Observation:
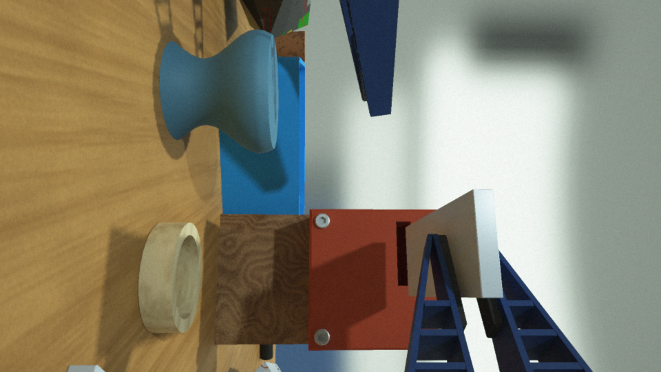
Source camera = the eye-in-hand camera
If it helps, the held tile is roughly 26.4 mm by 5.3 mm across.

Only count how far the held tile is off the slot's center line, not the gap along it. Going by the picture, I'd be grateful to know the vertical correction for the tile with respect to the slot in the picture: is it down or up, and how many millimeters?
Up, 4.1 mm
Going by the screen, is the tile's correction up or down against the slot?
The correction is up on the screen.
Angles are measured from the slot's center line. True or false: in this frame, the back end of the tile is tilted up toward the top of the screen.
True
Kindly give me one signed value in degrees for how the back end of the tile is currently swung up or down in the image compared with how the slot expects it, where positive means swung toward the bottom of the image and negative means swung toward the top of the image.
-2°
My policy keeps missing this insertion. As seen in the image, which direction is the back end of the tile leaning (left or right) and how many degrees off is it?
Right, 3 degrees
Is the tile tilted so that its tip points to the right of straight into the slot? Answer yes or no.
no
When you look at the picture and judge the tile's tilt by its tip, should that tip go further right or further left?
The tip should go further right.
